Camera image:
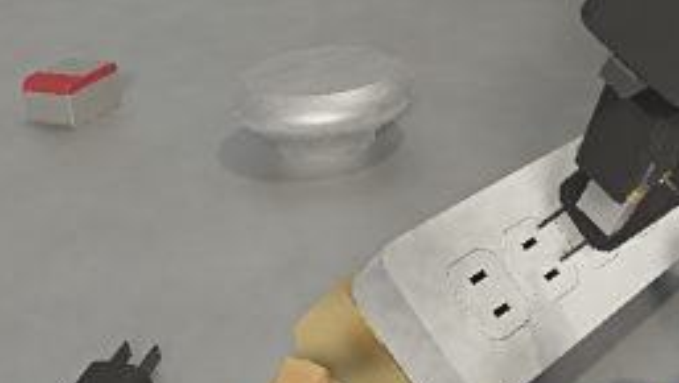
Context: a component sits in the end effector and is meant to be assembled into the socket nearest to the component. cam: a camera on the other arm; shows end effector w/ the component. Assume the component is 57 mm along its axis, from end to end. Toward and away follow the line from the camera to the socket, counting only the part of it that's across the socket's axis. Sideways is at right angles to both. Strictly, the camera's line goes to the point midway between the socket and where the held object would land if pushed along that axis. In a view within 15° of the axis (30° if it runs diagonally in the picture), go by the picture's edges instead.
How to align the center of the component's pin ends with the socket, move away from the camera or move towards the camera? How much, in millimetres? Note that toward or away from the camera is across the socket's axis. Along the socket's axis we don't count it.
Away, 2.6 mm

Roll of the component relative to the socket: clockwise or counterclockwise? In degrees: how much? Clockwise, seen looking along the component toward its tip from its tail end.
Clockwise, 1°

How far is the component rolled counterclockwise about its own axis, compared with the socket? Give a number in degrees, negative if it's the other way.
-1
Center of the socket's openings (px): (540, 259)
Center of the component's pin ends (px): (553, 241)
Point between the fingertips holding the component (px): (620, 202)
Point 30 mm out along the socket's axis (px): (594, 218)
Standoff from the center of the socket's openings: 12.4 mm
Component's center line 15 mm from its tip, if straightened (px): (581, 220)
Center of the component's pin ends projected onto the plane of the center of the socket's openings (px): (532, 257)
